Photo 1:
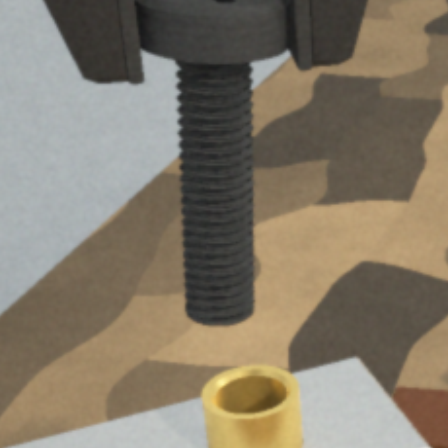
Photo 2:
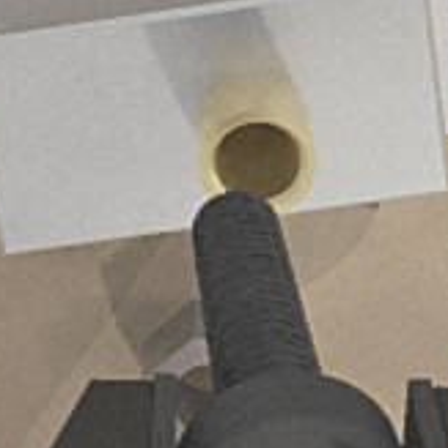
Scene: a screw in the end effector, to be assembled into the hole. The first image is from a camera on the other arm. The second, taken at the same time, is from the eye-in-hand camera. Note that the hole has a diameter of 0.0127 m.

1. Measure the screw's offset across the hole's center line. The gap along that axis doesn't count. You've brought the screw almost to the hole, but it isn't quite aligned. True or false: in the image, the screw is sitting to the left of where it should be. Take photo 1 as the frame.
True
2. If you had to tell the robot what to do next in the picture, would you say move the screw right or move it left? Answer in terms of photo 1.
I'd say move it right.
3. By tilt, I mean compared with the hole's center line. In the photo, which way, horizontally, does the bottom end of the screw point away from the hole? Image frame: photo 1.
Left
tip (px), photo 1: [220, 311]
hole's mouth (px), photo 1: [250, 391]
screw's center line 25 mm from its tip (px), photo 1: [217, 175]
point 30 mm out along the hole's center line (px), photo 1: [235, 241]
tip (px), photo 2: [234, 228]
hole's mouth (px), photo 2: [257, 164]
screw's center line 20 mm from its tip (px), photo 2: [253, 315]
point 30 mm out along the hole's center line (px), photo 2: [269, 281]
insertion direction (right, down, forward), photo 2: [0.00, -0.30, 0.95]
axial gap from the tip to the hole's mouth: 17.3 mm
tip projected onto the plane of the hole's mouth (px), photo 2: [231, 165]
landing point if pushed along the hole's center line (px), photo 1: [229, 395]
